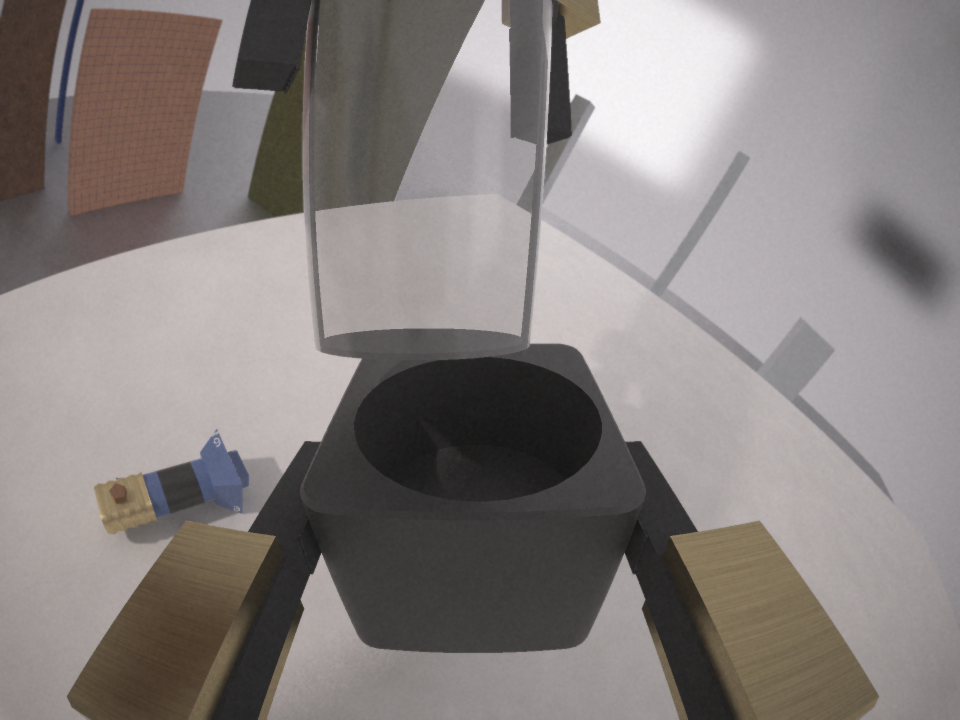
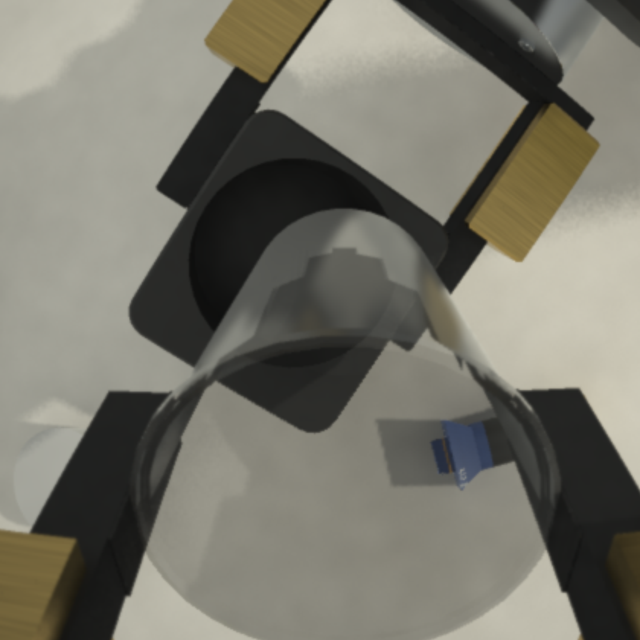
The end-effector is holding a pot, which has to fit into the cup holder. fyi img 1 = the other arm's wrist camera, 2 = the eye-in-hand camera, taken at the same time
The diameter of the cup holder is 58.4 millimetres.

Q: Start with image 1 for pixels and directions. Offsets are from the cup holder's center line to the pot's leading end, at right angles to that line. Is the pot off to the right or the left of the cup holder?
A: It's off to the left.
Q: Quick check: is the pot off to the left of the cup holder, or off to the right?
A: It's off to the left.
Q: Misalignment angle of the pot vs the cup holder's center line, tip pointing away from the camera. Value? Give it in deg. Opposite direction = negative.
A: -17
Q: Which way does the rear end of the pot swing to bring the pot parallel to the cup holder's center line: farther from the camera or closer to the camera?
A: closer
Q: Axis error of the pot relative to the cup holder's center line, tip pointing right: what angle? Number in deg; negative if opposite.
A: -1
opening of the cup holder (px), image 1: x=478, y=411
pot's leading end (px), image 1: x=422, y=342
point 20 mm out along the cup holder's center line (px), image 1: x=478, y=333
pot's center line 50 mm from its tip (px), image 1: x=425, y=118
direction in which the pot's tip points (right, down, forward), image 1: [-0.01, 0.99, 0.16]
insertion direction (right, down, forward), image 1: [0.00, 0.89, 0.45]
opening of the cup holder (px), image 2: x=294, y=264
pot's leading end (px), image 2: x=343, y=297
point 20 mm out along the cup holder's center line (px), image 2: x=303, y=273
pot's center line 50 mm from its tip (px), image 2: x=344, y=406
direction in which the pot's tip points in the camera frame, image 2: [-0.02, -0.36, 0.93]
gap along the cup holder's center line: 18.1 mm
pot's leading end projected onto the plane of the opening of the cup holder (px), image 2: x=331, y=287
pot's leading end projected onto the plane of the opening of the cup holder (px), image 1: x=426, y=412
